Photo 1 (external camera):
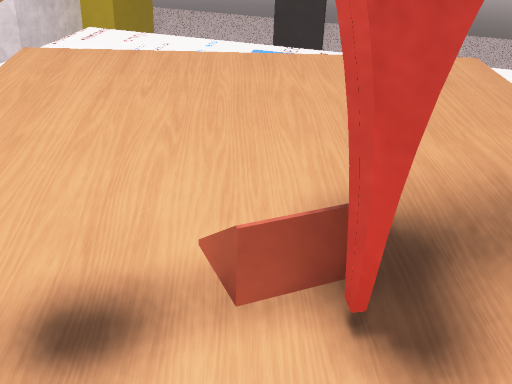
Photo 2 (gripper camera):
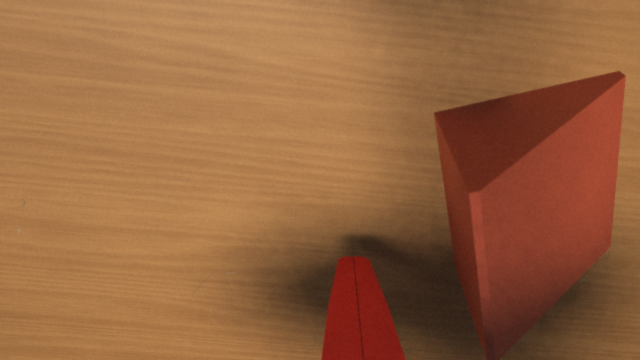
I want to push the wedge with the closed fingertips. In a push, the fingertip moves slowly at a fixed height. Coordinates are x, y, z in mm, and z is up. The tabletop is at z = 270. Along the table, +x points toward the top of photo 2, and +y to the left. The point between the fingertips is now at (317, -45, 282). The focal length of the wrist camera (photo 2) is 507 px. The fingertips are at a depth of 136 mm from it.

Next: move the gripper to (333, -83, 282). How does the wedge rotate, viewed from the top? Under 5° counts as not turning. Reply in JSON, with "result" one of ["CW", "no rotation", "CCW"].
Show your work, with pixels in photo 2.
The push goes from (352, 262) to (507, 214).
In photo 2, it goes mostly right.
The center of mass is at (518, 213).
The push's line passes through the center of mass.
Pushing right, through the center of mass, slides it with almost no turn.
Answer: {"result": "no rotation"}
